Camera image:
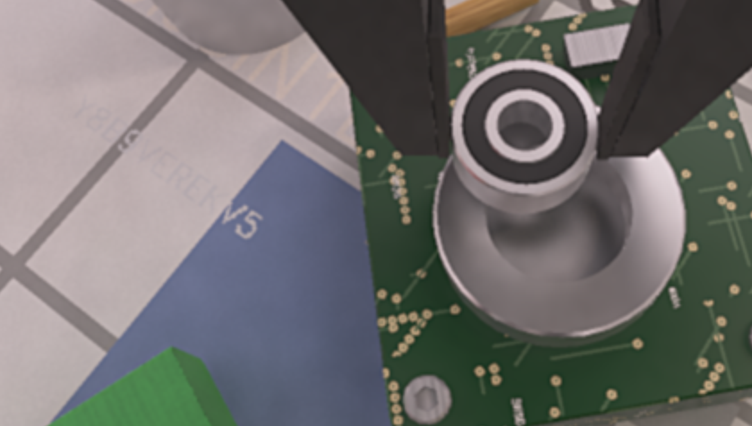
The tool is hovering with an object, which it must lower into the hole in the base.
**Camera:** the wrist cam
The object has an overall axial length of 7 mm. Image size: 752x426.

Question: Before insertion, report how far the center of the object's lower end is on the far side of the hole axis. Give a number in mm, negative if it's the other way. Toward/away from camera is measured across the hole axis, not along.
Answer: 8.0

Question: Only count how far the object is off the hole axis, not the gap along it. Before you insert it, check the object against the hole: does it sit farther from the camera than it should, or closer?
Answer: Farther
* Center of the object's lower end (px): (521, 146)
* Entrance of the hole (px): (558, 210)
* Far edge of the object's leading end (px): (527, 83)
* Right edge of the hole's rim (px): (632, 216)
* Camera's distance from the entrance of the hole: 11.1 cm
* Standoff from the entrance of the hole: 2.1 mm
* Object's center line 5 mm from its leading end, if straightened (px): (521, 131)
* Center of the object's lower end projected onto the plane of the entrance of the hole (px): (521, 152)
